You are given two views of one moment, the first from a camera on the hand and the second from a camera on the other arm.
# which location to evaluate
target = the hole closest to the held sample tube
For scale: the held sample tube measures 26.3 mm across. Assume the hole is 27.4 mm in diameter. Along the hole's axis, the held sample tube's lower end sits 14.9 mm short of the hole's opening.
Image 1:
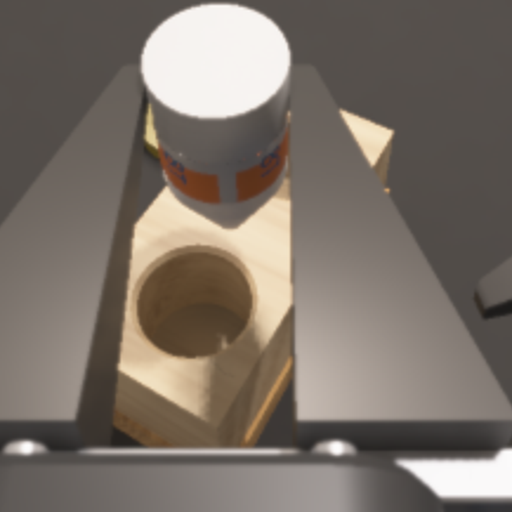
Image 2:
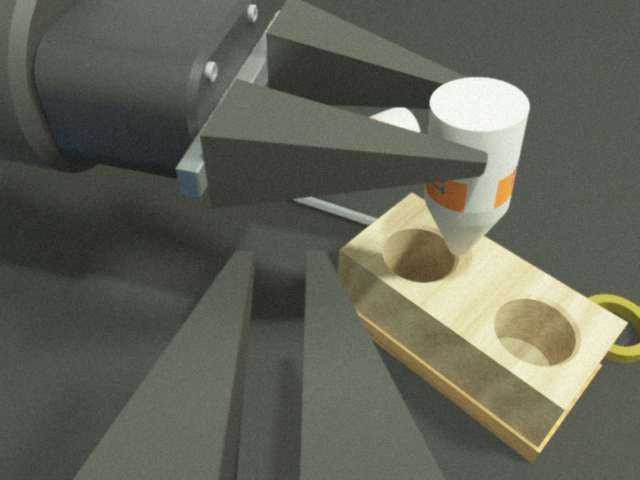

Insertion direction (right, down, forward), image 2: [-0.02, 0.68, 0.73]
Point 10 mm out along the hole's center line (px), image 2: [423, 234]
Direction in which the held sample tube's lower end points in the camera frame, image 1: [0.00, 0.65, 0.76]
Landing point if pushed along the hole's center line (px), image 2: [450, 276]

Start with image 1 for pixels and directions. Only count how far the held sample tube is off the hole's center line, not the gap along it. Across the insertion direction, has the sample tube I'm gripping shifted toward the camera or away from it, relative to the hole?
It has shifted away from the camera.
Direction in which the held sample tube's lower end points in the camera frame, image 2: [0.07, 0.70, 0.71]
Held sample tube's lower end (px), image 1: [230, 217]
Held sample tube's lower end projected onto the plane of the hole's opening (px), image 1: [232, 252]
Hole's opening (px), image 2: [419, 252]
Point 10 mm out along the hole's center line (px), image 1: [191, 277]
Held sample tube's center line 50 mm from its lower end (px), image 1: [218, 86]

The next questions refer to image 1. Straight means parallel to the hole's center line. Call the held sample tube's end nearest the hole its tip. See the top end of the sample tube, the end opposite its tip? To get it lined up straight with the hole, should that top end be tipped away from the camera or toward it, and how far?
Away from the camera, 6 degrees.

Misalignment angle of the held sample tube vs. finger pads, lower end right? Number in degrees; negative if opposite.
0
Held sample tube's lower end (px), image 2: [458, 248]
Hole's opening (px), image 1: [194, 299]
